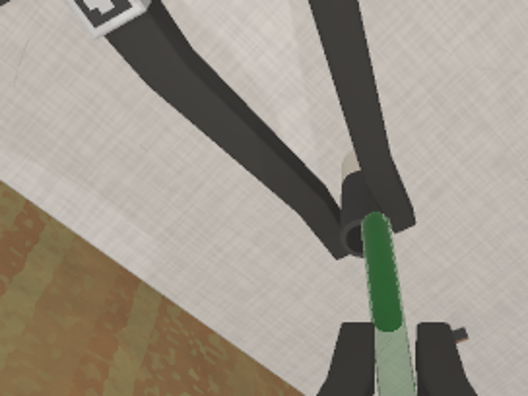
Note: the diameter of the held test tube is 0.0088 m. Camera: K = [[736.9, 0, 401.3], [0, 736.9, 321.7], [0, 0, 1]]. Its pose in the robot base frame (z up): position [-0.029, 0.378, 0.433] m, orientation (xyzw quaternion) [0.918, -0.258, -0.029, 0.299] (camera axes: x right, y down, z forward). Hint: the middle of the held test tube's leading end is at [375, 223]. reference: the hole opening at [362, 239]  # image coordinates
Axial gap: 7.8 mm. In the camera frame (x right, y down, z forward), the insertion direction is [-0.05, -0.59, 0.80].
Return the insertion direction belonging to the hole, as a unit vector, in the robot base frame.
[0.06, 0.00, -1.00]
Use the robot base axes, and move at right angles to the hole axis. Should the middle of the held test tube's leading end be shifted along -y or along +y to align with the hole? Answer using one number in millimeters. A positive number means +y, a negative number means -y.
-6.5
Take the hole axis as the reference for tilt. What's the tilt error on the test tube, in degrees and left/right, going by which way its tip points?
2.6° left
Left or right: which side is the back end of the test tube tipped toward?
Right
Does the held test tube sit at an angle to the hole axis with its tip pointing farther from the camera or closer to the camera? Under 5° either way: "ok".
closer
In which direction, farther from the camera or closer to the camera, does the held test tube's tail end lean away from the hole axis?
farther
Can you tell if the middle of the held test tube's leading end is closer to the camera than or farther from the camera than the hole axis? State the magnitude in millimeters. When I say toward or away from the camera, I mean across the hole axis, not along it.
9.8 mm closer
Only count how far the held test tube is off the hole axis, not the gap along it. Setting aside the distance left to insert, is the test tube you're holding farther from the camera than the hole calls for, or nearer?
Nearer
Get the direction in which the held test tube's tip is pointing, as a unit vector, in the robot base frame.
[0.07, 0.13, -0.99]
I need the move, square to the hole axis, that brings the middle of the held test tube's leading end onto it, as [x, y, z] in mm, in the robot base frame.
[-8.5, -6.5, -0.5]
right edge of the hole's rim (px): [378, 239]
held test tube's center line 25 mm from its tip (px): [382, 276]
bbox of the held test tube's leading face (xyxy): [362, 212, 388, 234]
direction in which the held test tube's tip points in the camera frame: [-0.10, -0.68, 0.73]
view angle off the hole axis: 29.9°
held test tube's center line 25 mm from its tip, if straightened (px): [377, 268]
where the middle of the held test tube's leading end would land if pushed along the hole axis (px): [374, 211]
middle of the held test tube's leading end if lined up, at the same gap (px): [362, 252]
